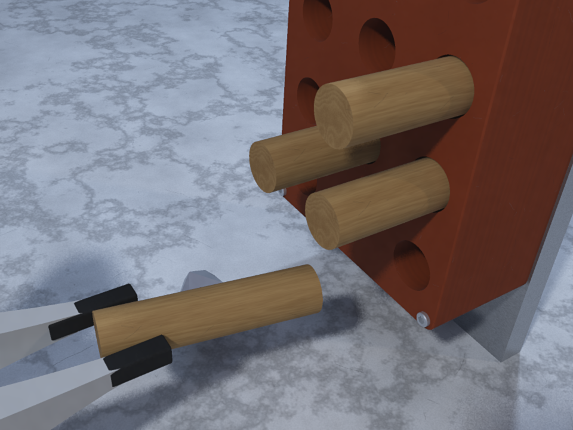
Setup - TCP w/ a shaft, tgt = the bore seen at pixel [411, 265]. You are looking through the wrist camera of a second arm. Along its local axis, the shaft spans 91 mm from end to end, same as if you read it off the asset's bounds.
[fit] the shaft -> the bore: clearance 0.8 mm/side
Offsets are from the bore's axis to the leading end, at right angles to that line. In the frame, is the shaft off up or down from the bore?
up
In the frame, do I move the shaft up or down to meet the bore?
down
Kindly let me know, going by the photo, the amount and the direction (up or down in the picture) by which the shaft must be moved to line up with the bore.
Down, 7.0 mm
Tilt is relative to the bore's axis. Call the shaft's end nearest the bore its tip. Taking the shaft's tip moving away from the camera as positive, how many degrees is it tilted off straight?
-6°
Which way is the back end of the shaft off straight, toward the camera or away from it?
Away from the camera, by 6°.
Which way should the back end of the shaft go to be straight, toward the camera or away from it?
Toward the camera, by 6°.
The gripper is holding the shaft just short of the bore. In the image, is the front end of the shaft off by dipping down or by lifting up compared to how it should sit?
down
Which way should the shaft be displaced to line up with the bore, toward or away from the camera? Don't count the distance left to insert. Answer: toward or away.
toward
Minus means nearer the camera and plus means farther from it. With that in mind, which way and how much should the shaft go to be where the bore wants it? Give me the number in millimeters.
-18.2 mm
